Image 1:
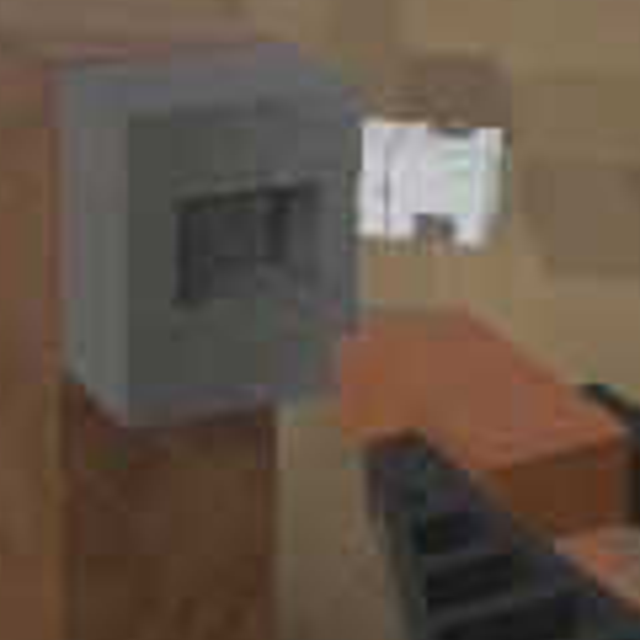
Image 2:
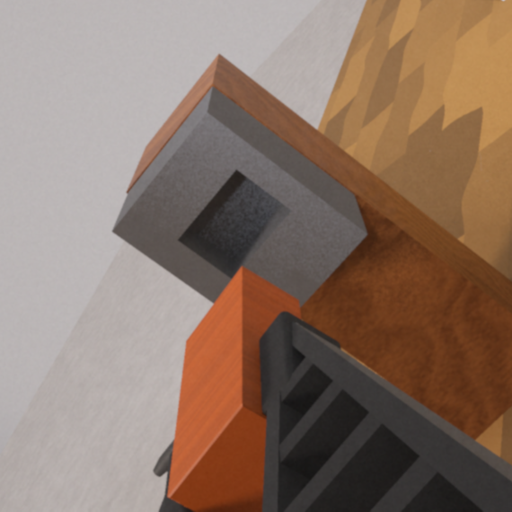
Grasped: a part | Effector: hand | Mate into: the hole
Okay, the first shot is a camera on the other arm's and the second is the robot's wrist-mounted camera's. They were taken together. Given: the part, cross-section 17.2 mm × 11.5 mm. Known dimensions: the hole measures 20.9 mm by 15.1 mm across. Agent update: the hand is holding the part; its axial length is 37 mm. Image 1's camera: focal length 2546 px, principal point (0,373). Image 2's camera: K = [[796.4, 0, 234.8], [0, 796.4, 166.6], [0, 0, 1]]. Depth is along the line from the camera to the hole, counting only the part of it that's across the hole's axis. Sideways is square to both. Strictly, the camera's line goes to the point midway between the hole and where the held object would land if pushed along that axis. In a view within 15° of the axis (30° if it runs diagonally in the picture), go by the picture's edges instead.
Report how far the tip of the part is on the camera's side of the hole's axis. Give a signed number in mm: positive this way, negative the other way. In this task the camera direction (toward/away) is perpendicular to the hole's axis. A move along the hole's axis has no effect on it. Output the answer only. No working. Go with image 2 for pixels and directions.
-0.5
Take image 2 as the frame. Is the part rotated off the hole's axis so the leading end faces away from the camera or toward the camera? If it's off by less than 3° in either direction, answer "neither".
neither
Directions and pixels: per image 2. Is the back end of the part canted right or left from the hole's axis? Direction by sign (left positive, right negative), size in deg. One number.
-1
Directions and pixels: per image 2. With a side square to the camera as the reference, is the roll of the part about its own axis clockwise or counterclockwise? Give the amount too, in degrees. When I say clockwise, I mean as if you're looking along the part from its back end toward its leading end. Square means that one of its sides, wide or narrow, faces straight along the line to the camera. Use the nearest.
34° clockwise
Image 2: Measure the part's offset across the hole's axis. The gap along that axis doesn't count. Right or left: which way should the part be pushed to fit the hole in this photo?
It should be pushed to the left.
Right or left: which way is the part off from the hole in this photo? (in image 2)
It's off to the right.
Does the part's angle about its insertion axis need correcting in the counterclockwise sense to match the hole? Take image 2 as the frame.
No.
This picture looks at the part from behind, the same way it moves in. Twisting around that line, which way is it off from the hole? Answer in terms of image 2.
Counterclockwise.
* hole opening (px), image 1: (249,244)
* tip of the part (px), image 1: (396,364)
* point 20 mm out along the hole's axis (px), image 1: (316,294)
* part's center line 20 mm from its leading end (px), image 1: (479,430)
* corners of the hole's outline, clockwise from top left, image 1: (177,201), (321,180), (318,286), (176,308)
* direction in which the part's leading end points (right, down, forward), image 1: [-0.34, -0.38, 0.86]
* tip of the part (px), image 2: (241,319)
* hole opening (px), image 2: (234,225)
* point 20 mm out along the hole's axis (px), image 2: (231,265)
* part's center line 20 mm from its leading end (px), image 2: (241,390)
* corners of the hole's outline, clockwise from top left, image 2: (236,169), (291,210), (231,279), (177,240)
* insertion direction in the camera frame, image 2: [0.02, -0.32, 0.95]
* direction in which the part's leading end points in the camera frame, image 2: [0.01, -0.34, 0.94]
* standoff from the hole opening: 39.7 mm
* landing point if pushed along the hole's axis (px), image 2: (244,228)
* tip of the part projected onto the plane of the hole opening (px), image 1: (254,258)
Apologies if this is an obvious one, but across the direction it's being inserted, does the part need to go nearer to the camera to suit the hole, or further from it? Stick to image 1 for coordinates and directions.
nearer
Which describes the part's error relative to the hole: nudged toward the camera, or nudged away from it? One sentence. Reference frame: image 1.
It's nudged away from the camera.
